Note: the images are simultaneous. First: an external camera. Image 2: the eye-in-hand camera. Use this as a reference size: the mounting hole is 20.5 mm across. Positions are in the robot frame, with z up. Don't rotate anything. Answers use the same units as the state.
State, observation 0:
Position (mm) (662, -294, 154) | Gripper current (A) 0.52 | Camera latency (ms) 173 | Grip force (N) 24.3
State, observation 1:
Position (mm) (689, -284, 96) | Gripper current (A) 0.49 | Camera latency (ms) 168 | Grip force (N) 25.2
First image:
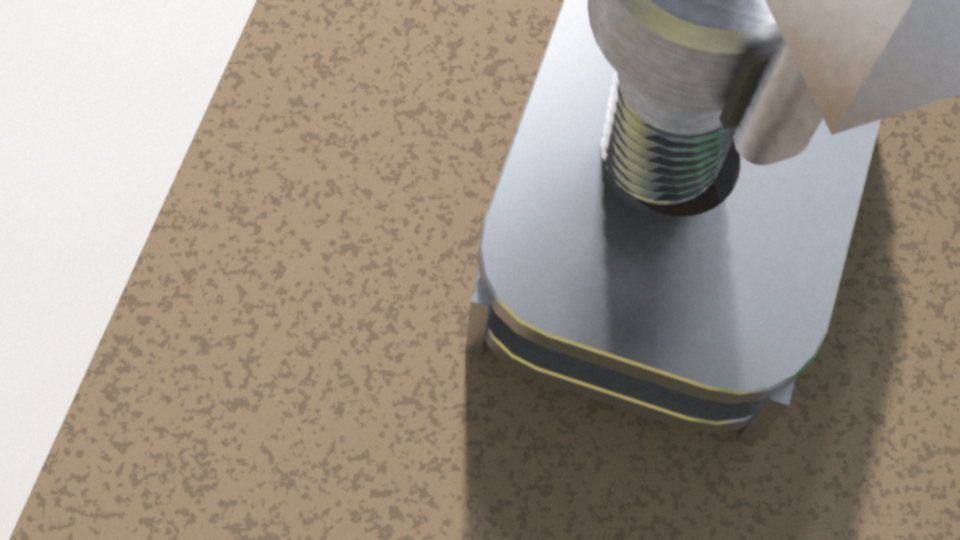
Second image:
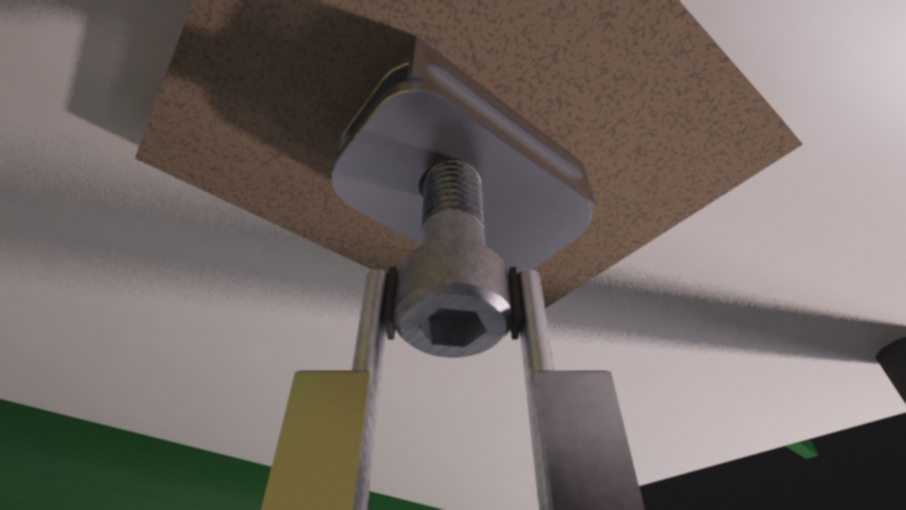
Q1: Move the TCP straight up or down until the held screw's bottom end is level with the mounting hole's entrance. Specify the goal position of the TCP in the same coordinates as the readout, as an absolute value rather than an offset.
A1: (689, -284, 95)
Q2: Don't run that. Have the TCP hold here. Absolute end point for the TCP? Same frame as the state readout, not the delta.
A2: (689, -284, 96)
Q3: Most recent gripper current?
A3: 0.49 A
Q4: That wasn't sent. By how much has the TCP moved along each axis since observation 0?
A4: (27, 10, -58)
